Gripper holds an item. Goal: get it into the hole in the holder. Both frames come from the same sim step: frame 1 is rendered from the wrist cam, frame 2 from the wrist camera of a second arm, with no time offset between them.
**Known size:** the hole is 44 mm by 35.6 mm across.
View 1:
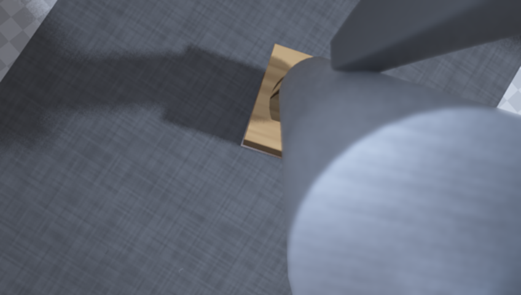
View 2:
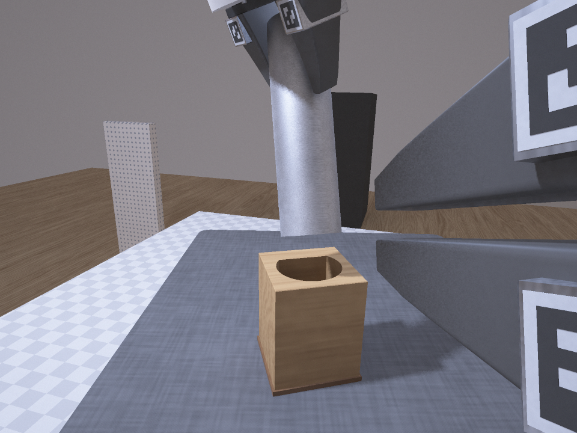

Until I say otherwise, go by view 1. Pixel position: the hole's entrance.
(307, 106)
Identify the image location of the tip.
(317, 96)
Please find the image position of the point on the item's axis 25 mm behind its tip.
(324, 104)
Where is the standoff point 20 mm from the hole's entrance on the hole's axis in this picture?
(315, 100)
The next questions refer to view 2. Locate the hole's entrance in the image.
(309, 265)
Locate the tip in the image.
(311, 234)
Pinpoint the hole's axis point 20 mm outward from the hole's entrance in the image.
(310, 237)
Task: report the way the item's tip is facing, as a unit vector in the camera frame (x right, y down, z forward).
[0.07, 1.00, -0.03]
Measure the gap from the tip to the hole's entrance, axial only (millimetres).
23
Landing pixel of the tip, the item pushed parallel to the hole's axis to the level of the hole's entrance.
(309, 267)
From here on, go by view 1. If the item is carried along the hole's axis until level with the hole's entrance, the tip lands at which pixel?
(308, 103)
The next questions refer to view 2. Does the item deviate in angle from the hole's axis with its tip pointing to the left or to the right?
Right
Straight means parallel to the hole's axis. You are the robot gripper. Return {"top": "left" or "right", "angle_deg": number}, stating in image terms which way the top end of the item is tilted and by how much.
{"top": "left", "angle_deg": 6}
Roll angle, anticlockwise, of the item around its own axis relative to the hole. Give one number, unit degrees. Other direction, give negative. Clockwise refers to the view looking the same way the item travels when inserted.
6
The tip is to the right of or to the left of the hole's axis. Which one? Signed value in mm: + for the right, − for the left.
1
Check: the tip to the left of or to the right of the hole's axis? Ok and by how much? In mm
1 mm right
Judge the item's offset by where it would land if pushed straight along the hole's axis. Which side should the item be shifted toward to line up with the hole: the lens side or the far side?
the far side
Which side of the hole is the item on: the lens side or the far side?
the lens side
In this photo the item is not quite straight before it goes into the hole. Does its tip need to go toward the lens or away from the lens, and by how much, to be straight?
Away from the lens, 19°
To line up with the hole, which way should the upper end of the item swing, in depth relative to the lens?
Toward the lens
